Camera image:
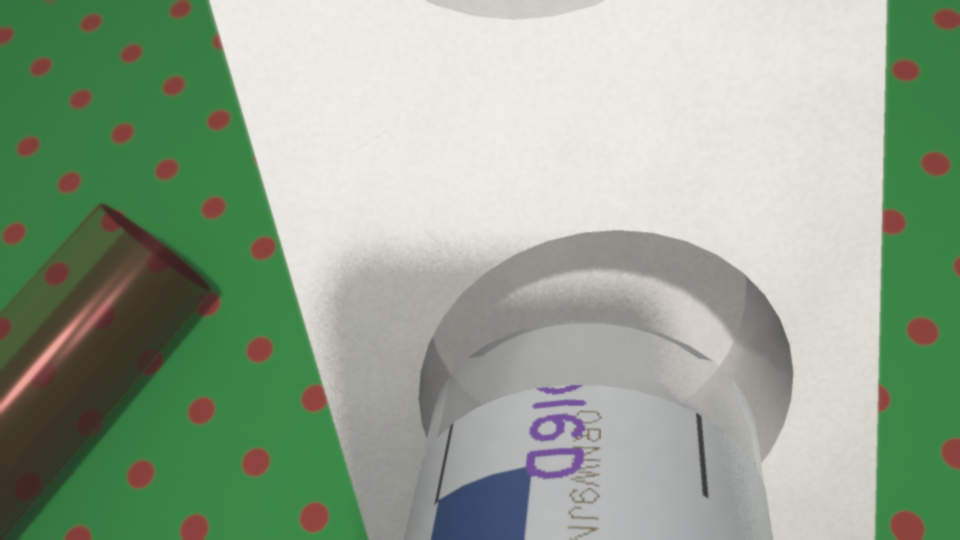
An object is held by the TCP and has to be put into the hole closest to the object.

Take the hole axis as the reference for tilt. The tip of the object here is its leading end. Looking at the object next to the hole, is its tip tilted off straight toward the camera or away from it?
Its tip is tilted off toward the camera.
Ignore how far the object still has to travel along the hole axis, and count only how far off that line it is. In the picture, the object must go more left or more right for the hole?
More right
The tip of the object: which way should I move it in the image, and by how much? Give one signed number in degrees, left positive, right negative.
9°
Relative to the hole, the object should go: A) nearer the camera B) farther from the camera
A
